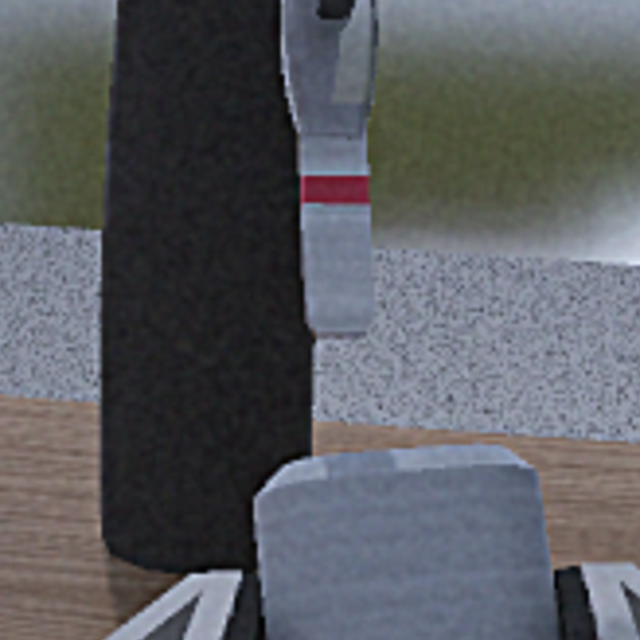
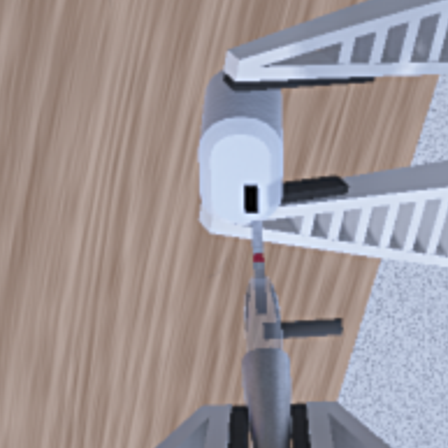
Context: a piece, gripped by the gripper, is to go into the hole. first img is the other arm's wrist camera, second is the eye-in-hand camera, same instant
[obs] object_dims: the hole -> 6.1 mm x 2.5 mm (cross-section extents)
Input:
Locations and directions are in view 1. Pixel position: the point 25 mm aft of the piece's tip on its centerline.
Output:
(329, 41)
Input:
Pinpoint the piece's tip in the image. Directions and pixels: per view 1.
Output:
(341, 335)
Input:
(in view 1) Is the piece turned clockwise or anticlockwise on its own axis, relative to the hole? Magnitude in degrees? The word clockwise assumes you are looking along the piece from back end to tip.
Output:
Anticlockwise, 1.9 deg
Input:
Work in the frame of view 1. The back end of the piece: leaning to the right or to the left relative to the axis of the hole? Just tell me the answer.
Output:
Right
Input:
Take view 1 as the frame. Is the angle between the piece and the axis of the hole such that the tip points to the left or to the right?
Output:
Left
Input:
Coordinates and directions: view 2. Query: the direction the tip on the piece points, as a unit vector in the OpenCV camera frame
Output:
[-0.18, -0.55, 0.82]
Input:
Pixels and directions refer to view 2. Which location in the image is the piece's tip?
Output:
(256, 229)
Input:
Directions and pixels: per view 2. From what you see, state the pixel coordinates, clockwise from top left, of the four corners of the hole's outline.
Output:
(244, 184), (258, 184), (258, 213), (244, 213)
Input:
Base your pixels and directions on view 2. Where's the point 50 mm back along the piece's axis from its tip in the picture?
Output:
(272, 447)
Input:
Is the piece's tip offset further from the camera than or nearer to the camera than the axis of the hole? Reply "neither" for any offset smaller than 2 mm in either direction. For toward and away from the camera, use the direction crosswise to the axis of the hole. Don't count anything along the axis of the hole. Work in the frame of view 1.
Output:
neither
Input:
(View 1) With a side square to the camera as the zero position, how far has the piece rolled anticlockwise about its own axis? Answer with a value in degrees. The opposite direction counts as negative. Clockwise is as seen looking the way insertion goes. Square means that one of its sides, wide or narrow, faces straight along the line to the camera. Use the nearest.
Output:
8.8
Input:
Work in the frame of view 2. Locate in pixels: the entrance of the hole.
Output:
(251, 199)
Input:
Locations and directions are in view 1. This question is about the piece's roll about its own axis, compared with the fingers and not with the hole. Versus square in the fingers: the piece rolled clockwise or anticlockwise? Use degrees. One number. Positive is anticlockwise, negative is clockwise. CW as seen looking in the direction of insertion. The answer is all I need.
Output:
0.0
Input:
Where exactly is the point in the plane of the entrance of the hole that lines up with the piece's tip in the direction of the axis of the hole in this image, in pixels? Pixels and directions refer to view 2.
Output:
(257, 196)
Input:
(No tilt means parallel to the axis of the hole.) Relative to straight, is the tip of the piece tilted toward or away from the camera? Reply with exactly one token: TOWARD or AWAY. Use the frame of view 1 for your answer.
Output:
AWAY
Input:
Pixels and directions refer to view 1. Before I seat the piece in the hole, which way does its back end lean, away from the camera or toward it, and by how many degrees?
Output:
Toward the camera, by 1.8 degrees.
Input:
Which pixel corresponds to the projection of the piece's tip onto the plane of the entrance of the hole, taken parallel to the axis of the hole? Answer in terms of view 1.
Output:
(353, 459)
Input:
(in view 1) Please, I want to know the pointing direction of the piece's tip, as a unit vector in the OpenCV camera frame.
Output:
[0.10, 0.96, -0.27]
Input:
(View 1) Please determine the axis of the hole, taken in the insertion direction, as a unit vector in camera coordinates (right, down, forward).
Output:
[0.15, 0.94, -0.29]
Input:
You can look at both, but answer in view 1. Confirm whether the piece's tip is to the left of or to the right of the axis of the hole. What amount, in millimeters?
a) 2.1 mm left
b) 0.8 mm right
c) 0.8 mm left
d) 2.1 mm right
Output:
b
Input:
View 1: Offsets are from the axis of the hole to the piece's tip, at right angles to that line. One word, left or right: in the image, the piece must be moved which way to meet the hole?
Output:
left
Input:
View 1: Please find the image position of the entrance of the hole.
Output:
(344, 462)
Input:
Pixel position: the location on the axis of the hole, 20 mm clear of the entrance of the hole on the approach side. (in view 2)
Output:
(250, 270)
